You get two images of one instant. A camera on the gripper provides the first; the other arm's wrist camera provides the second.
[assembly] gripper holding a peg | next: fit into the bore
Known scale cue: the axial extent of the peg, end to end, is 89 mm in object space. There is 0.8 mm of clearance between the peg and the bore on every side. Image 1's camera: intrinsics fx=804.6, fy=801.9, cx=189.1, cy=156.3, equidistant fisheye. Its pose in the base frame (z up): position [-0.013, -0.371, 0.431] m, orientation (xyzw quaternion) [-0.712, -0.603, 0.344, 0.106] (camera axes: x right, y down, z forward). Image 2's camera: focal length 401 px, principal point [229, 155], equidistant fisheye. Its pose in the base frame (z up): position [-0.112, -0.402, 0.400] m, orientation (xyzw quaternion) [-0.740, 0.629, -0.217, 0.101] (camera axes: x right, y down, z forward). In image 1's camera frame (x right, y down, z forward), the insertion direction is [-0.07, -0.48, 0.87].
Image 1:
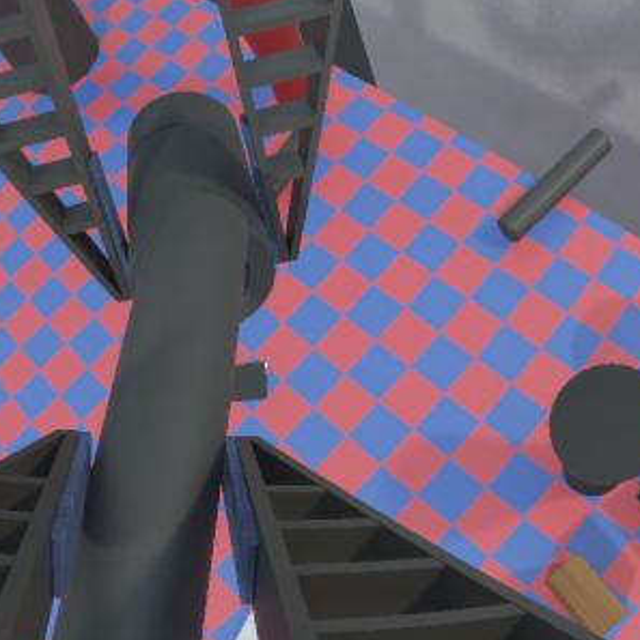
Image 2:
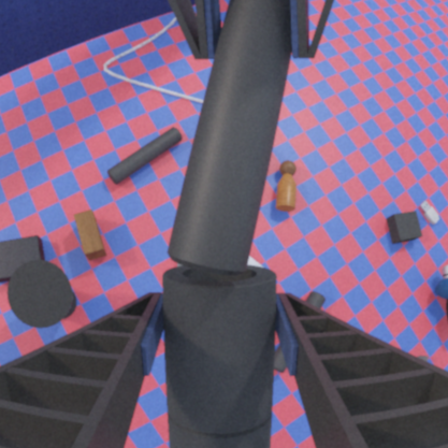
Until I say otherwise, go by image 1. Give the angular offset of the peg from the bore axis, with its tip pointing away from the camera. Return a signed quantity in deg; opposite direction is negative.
-6

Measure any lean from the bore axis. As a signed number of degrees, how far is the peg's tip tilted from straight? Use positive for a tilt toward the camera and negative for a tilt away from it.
+6°

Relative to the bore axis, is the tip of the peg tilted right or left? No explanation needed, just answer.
Right

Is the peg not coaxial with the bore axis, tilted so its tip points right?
Yes

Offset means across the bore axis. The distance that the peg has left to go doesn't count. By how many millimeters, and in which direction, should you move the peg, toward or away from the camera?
16.7 mm away from the camera

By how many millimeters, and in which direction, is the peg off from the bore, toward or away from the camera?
16.7 mm toward the camera
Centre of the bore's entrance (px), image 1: [202, 279]
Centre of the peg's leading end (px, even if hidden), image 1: [201, 225]
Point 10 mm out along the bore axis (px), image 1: [206, 310]
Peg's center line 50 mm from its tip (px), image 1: [161, 448]
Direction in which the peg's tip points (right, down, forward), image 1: [0.12, -0.58, 0.80]
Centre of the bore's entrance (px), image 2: [219, 273]
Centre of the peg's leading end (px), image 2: [205, 266]
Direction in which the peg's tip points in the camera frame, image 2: [-0.22, 0.96, -0.16]
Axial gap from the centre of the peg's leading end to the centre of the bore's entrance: 5.0 mm
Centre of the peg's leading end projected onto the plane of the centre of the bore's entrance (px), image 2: [205, 288]
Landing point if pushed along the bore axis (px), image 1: [198, 211]
